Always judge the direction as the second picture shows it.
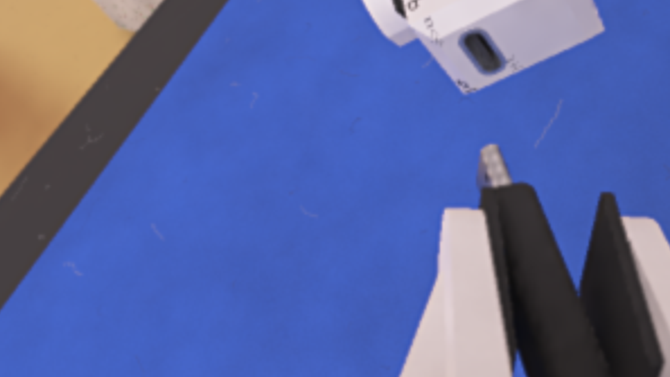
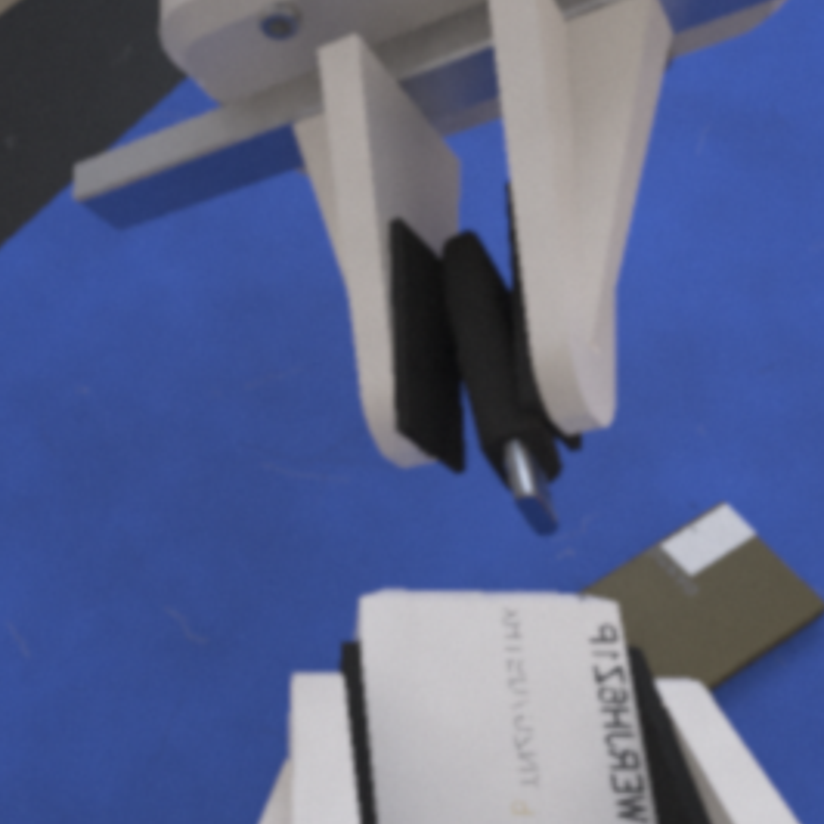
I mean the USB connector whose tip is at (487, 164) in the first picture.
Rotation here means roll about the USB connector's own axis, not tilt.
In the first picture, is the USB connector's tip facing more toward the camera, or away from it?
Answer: away
